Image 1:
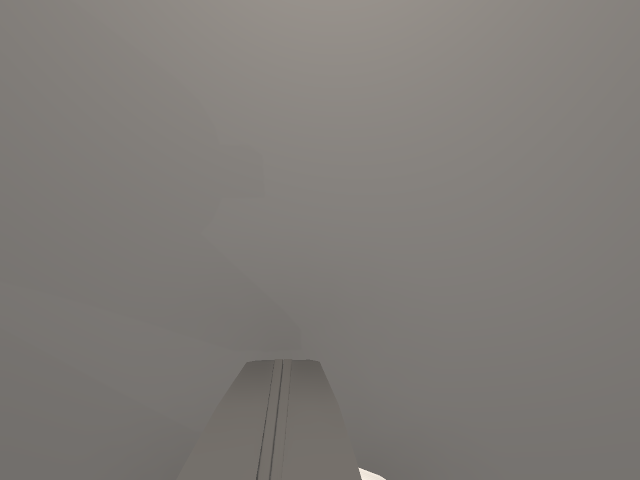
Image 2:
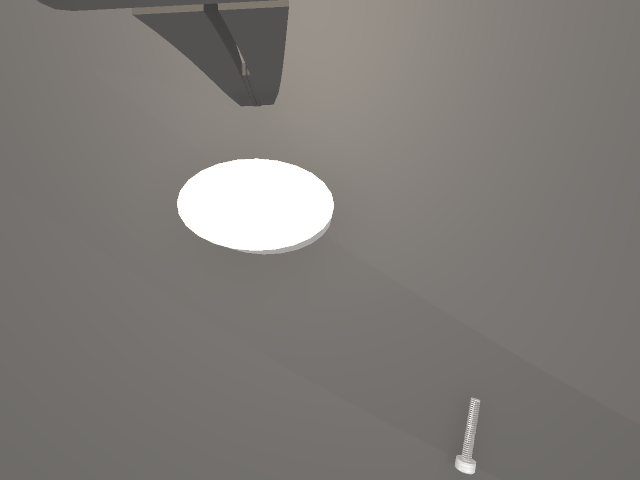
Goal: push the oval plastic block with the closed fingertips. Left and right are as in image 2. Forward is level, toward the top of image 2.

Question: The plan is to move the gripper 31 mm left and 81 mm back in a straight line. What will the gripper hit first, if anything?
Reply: The oval plastic block
